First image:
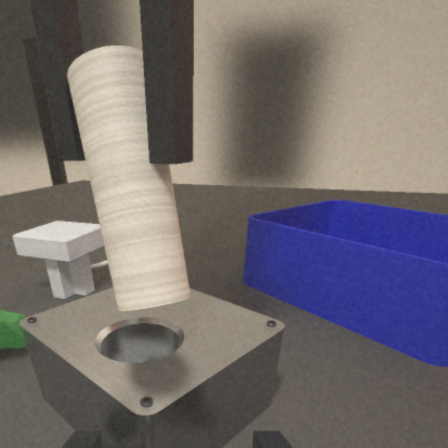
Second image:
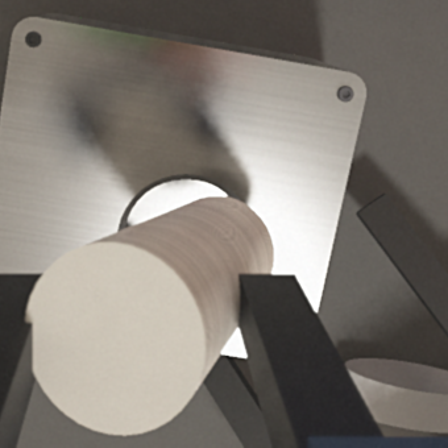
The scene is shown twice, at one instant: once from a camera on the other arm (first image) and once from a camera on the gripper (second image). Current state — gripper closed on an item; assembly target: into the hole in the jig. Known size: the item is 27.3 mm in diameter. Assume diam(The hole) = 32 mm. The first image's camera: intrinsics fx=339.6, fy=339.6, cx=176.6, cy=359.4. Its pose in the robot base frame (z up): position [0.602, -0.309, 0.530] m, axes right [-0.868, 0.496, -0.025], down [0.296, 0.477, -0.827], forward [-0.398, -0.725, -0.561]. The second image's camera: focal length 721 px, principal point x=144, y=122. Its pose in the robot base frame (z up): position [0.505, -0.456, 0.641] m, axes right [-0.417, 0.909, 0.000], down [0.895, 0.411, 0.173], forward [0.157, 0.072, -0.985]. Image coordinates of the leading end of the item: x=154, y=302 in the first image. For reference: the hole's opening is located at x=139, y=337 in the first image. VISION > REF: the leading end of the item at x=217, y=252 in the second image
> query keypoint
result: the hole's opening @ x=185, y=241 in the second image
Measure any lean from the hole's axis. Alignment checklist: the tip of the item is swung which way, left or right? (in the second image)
right

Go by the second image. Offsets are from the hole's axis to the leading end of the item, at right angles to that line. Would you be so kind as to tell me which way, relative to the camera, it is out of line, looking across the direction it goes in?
Toward the camera

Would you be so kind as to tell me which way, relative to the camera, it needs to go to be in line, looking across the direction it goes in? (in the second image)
Away from the camera

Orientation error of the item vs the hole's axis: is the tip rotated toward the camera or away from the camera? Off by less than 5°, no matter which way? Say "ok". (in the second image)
Away

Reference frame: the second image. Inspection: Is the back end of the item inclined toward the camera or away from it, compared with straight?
The back end is inclined 13.9° toward the camera.

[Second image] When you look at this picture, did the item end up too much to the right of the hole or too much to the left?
right

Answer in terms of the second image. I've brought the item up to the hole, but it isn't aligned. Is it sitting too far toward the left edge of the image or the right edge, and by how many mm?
The right edge, 7 mm
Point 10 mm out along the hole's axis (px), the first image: x=137, y=315
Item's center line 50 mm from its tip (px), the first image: x=126, y=154
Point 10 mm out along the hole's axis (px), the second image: x=187, y=254
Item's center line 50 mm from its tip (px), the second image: x=157, y=300
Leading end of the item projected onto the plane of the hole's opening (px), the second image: x=211, y=231
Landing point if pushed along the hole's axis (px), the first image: x=157, y=339

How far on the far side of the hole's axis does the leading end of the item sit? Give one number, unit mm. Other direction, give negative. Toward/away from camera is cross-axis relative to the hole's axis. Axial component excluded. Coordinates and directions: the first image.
-2
